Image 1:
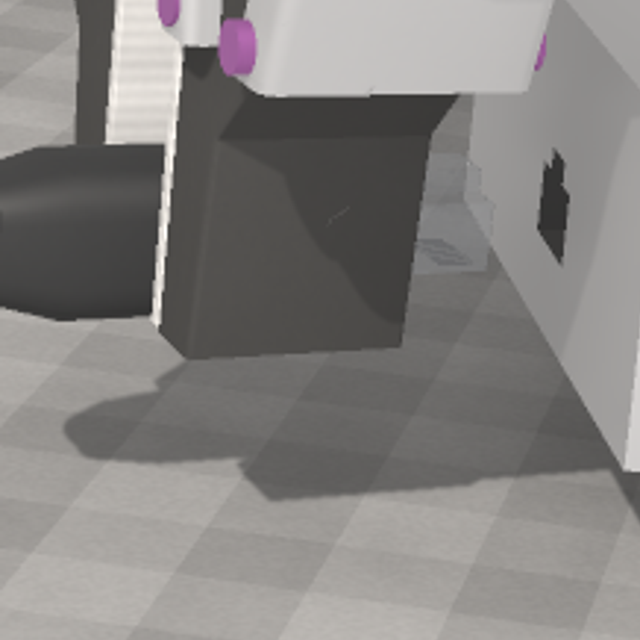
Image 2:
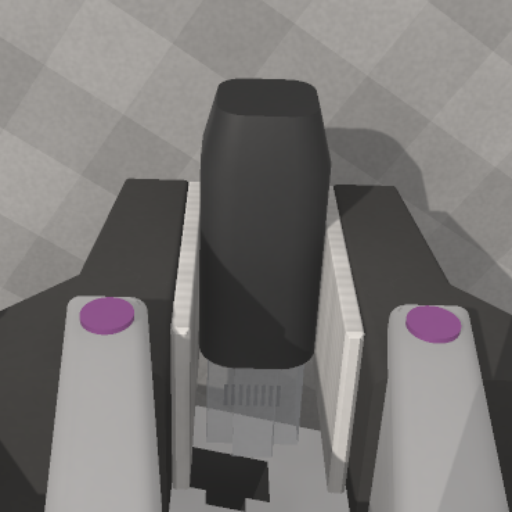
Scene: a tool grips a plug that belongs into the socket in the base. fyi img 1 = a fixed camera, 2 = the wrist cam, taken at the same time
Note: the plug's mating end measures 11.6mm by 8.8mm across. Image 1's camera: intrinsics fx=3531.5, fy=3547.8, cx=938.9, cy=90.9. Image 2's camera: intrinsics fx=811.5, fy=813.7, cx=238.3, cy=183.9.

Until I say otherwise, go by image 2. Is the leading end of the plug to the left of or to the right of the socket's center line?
Right
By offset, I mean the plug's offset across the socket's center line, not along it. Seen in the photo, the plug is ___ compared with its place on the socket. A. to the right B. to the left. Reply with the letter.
A
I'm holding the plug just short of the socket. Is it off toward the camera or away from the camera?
It's off away from the camera.
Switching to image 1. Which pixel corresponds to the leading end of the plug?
[466, 217]
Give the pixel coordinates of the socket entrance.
[553, 212]
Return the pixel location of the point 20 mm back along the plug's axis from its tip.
[264, 225]
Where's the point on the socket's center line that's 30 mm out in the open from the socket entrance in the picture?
[230, 199]
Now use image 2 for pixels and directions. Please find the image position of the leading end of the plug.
[251, 426]
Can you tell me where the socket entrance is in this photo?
[225, 473]
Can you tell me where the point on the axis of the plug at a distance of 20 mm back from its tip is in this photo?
[257, 300]
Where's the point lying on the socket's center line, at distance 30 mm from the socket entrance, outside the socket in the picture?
[293, 294]
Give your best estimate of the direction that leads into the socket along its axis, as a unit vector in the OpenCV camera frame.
[-0.27, 0.85, 0.45]
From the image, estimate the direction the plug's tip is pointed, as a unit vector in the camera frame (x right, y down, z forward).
[-0.03, 0.89, 0.46]
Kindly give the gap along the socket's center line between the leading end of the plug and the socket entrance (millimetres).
7.9 mm
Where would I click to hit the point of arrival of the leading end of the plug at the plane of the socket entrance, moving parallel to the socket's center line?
[235, 468]
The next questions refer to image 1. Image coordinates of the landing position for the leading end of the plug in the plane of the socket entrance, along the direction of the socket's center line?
[549, 220]
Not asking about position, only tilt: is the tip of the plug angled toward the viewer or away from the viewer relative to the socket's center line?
Away
